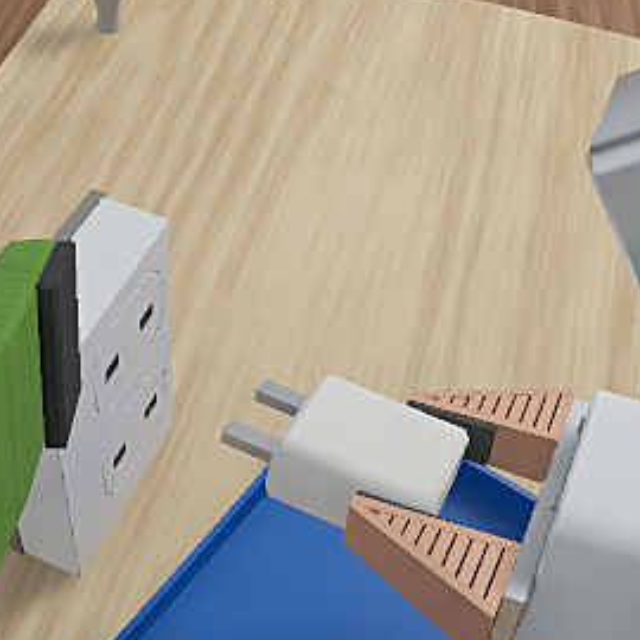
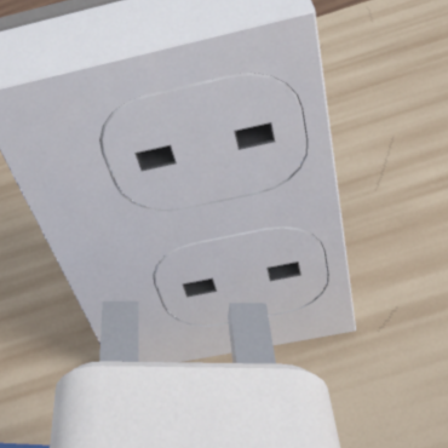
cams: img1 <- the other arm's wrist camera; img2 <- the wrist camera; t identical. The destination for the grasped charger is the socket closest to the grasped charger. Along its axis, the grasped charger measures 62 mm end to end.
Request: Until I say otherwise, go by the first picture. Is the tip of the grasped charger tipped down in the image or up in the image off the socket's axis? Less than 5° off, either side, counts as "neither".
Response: neither

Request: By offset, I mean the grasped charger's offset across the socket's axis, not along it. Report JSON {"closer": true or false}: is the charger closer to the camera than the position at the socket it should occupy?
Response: {"closer": true}

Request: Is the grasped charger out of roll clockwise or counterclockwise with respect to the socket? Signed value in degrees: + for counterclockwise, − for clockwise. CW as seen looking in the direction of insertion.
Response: -16

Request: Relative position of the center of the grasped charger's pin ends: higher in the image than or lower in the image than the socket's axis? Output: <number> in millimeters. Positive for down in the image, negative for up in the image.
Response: 6.1

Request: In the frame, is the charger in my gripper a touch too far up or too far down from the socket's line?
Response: down

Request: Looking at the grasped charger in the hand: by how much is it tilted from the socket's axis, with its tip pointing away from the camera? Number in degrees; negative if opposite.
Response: 1

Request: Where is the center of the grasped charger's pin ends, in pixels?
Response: (242, 409)

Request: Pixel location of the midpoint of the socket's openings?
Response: (129, 342)

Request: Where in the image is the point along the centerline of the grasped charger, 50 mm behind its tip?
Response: (402, 477)

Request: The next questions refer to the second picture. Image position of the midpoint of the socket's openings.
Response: (204, 147)

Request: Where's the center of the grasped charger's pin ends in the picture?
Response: (183, 307)

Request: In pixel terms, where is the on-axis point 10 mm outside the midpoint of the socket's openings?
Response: (210, 179)

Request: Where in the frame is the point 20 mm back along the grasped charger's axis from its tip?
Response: (189, 415)

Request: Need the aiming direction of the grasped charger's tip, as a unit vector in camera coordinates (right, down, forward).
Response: [0.02, -0.64, 0.77]

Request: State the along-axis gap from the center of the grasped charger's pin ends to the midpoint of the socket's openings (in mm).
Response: 40.9 mm

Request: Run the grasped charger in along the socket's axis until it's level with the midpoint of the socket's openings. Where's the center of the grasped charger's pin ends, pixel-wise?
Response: (166, 151)

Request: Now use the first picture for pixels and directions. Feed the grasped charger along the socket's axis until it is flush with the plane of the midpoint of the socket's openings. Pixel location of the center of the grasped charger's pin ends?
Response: (116, 359)
